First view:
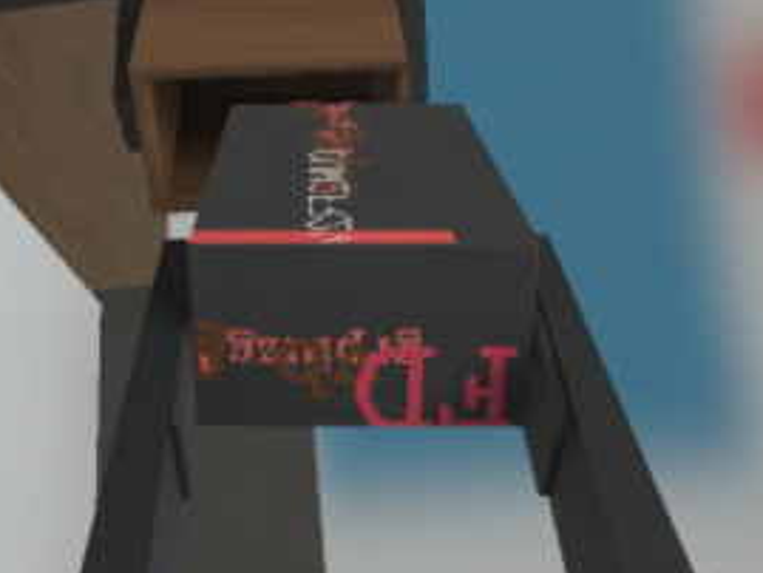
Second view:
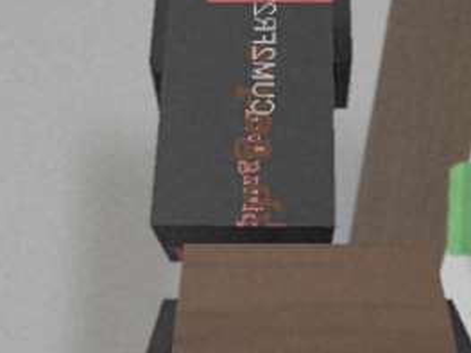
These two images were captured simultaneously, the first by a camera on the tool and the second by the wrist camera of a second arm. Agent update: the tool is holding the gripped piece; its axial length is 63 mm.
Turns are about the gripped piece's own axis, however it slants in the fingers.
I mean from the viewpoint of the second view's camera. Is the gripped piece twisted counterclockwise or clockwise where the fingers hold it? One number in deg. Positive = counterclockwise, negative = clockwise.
0
